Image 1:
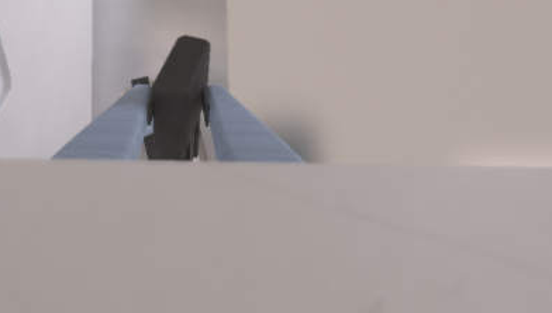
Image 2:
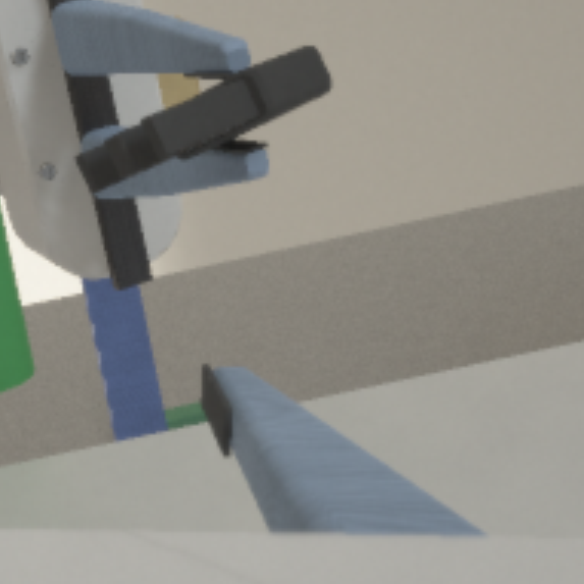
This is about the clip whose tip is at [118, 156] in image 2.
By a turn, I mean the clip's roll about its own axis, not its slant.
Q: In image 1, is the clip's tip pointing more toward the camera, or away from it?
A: Away
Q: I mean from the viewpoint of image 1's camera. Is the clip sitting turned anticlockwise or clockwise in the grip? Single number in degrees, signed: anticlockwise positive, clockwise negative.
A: -17
